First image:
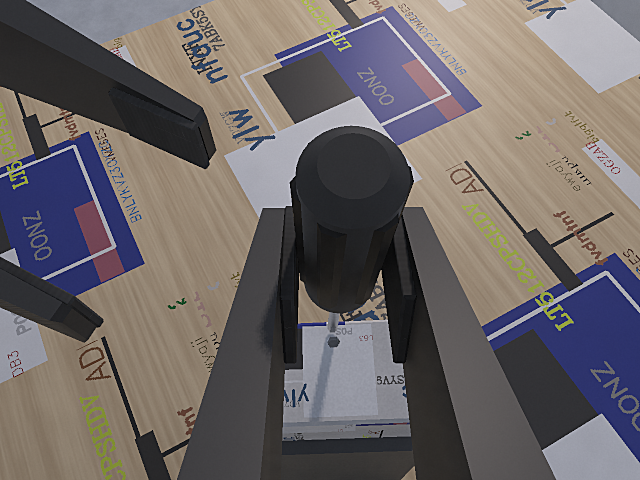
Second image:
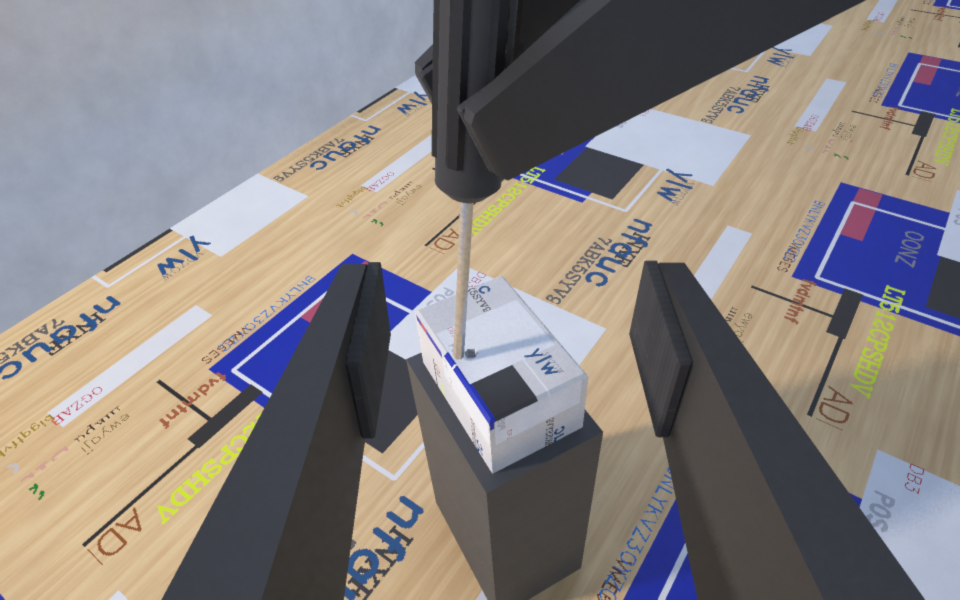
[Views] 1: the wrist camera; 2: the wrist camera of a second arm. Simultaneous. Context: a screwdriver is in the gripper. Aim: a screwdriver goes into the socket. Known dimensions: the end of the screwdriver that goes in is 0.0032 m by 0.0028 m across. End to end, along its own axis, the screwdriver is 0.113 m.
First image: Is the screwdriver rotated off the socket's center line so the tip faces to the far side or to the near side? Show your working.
Tip at (332, 328)
50 mm back along its center line: (337, 288)
If it were straight, that would be at (328, 260)
The difference has a component of 27.3 px to the near side
At about 3.76 px/mm, that's 27.3 / 3.76 = 7.3 mm
Its upper end leans asin(7.3 / 50) = 8° that way, so its tip points to the far side
Answer: far side

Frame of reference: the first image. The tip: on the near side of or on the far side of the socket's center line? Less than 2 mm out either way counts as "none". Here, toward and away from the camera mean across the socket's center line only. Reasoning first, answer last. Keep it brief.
The first image: tip at (332, 328), socket at (333, 342)
The second image: tip at (458, 356), socket at (471, 353)
Let g be the gap along the axis, d the offset away from the first image's camera, and s the offset to the right in the first image
s ≈ -0.1 mm
In the first image it looks 4.4 mm out along the axis: 0.31 g + 0.95 d = 4.4
In the second image it looks -0.6 mm out along the axis: 0.65 g - 0.31 d + 0.7 s = -0.6
Solving: g = 1.2 mm, d = 4.2 mm
Answer: far side
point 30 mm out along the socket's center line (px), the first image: (331, 308)
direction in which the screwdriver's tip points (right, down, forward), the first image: [0.01, 0.34, 0.94]
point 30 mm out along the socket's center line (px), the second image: (464, 280)
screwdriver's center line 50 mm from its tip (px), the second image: (466, 210)
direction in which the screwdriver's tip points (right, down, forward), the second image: [-0.06, 0.77, 0.63]
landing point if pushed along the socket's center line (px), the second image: (458, 359)
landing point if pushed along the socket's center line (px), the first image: (332, 329)

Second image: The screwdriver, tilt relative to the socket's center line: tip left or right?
left

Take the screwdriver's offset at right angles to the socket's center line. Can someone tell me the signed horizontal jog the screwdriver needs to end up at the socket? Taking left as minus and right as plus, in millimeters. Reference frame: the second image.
+3.8 mm

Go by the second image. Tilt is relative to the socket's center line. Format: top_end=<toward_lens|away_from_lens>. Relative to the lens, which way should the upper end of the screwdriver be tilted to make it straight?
top_end=toward_lens

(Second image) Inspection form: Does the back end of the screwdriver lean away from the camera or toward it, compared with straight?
The back end leans 5° away from the camera.

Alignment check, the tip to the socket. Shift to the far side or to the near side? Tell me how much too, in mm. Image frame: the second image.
far side, 1.8 mm
